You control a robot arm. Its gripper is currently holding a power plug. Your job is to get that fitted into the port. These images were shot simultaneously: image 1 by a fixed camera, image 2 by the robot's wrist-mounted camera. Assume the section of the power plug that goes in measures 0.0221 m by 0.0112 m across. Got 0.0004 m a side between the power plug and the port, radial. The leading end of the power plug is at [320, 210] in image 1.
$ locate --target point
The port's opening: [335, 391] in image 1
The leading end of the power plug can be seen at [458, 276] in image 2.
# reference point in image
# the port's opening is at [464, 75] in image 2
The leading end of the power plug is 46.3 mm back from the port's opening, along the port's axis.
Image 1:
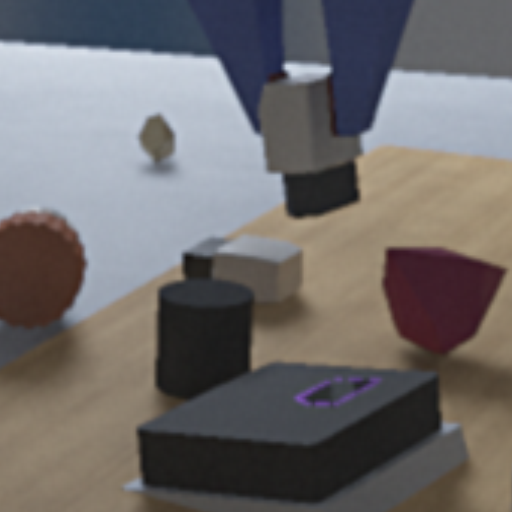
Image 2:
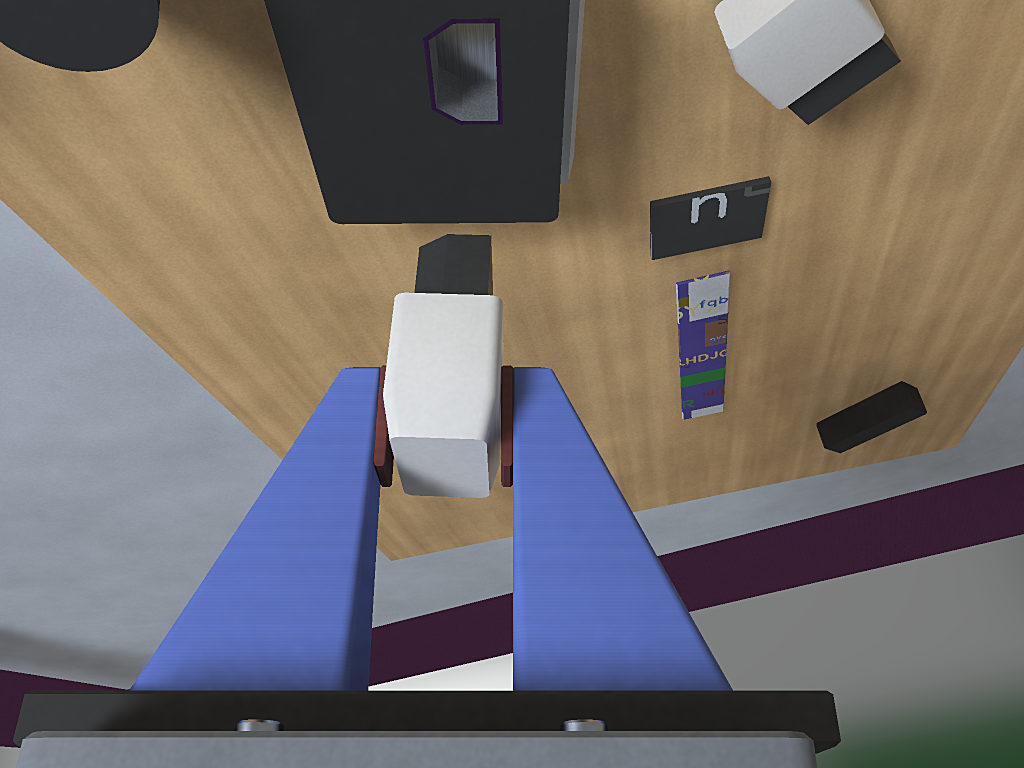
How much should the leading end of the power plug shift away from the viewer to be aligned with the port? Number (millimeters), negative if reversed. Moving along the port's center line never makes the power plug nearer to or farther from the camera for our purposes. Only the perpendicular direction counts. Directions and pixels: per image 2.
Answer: 0
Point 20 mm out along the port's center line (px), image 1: [328, 313]
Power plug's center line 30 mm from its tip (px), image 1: [307, 93]
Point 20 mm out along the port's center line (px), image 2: [461, 155]
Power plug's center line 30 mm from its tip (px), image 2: [444, 444]
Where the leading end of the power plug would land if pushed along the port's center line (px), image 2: [465, 74]
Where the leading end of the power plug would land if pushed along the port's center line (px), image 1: [335, 391]
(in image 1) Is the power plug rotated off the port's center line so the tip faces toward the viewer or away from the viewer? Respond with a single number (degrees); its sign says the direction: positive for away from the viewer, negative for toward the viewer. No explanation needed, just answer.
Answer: -1.2
